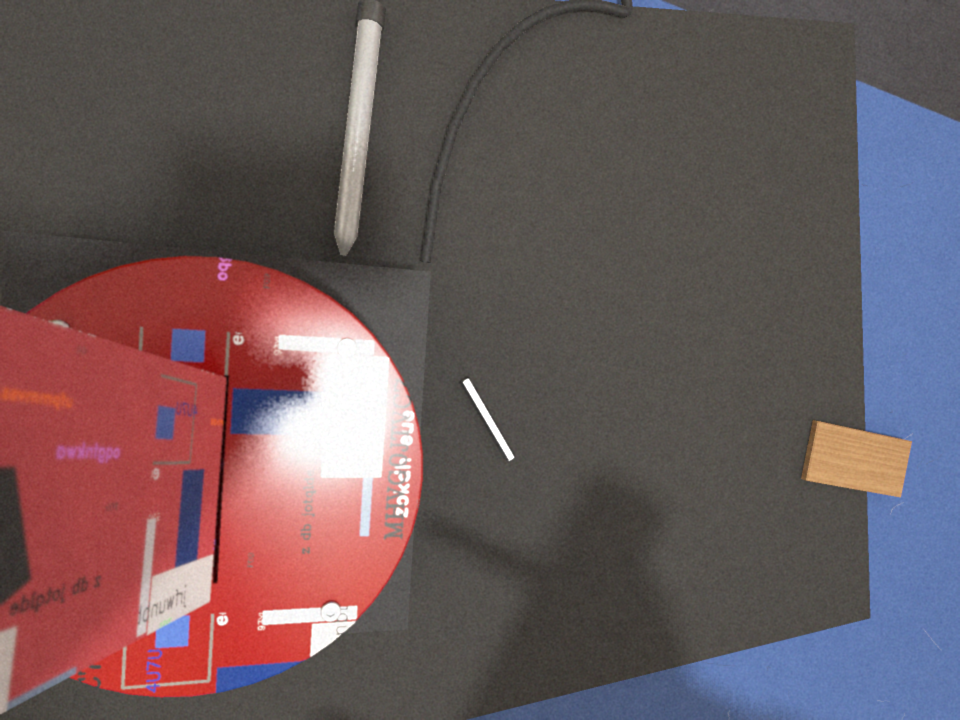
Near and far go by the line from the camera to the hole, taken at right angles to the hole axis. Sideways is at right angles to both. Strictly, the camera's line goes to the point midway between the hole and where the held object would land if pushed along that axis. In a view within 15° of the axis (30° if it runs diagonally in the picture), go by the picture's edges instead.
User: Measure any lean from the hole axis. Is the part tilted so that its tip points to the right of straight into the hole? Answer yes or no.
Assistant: yes
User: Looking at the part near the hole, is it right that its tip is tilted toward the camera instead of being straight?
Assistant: No
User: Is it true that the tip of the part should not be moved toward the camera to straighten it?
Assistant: No
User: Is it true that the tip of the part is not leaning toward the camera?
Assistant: Yes
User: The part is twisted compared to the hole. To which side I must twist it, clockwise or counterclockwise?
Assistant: Clockwise
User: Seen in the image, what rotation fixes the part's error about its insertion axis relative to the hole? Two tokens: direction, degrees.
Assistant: clockwise 2
